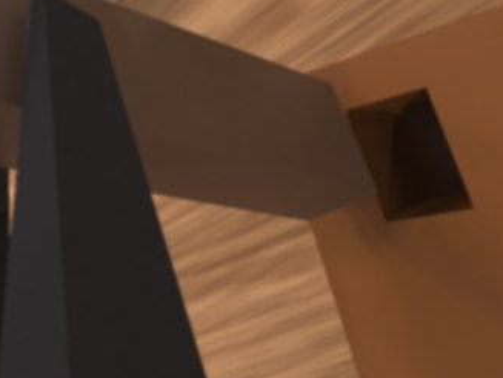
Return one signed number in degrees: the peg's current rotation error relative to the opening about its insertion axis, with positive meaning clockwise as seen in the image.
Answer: -11
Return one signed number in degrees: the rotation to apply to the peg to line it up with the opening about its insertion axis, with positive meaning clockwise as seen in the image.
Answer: 11
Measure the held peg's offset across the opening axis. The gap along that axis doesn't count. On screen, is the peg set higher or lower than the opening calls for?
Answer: higher
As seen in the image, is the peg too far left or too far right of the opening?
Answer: Too far left
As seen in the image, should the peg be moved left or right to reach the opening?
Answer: Right
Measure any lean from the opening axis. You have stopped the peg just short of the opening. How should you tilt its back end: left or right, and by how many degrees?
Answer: Right, 17°
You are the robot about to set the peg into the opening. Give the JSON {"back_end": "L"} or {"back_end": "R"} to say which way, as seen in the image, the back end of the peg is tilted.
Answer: {"back_end": "L"}
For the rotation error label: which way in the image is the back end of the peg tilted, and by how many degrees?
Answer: Left, 17°
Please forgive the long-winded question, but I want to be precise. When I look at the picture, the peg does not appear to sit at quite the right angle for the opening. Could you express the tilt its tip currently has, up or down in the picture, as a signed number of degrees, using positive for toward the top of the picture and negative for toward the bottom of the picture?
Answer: -12°
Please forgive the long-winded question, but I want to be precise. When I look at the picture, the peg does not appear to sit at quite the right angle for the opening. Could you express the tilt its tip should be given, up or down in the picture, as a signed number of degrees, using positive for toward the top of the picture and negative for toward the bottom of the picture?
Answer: +12°
